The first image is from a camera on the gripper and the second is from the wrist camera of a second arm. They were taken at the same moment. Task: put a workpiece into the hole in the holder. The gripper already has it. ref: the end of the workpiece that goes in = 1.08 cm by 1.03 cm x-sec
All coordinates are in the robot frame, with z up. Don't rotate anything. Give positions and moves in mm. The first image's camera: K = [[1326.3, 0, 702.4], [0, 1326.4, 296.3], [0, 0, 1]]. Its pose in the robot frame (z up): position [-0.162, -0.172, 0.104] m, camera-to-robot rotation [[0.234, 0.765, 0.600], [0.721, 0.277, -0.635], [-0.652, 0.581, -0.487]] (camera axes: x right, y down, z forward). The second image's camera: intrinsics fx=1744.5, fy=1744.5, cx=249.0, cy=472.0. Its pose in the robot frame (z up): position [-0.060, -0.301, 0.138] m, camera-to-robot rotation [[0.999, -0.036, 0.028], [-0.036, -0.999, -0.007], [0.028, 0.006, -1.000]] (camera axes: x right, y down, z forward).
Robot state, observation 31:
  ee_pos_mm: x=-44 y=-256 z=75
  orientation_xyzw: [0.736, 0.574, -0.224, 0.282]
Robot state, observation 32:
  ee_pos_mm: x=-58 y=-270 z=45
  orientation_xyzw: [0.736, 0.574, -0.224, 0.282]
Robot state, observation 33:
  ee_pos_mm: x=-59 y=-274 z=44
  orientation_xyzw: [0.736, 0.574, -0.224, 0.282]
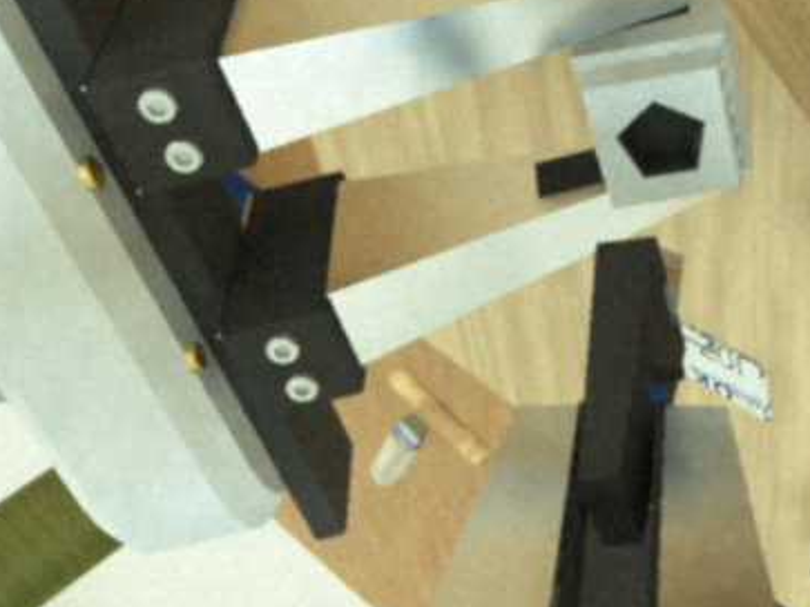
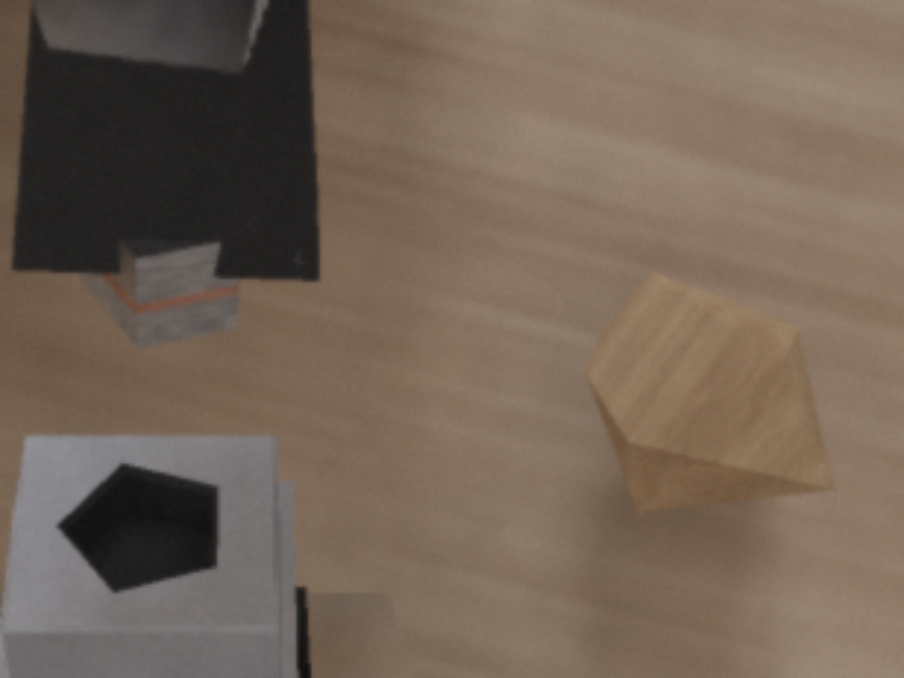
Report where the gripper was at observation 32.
x=-58 y=-270 z=45

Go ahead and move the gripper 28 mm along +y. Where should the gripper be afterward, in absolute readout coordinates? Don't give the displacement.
x=-59 y=-246 z=44

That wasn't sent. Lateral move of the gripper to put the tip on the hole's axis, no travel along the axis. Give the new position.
x=-62 y=-272 z=42
